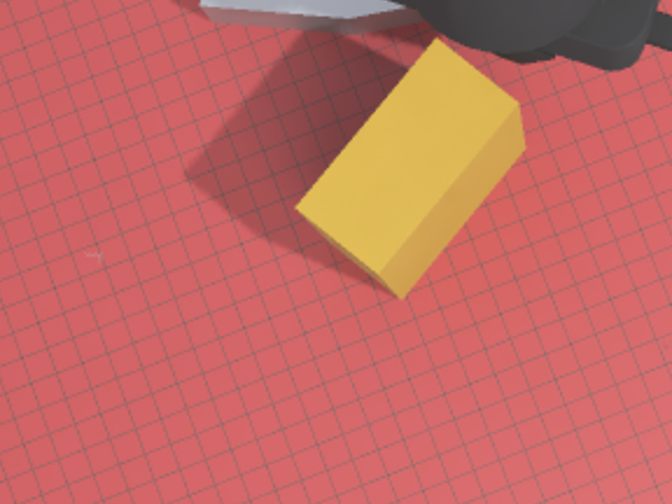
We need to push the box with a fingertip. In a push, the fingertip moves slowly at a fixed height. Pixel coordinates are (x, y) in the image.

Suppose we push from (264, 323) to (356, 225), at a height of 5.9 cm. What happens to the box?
It slides along with almost no turn.
